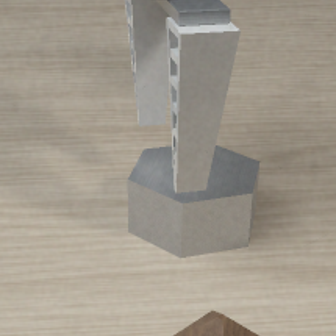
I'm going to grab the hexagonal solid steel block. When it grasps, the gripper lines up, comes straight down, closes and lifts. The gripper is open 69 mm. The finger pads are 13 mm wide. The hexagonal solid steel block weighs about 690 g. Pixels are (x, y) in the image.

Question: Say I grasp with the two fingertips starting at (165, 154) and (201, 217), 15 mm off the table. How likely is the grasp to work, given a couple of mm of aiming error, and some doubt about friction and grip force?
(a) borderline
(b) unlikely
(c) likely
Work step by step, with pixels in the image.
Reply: Way in: a finger hits the hexagonal solid steel block at (216, 189).
Answer: b
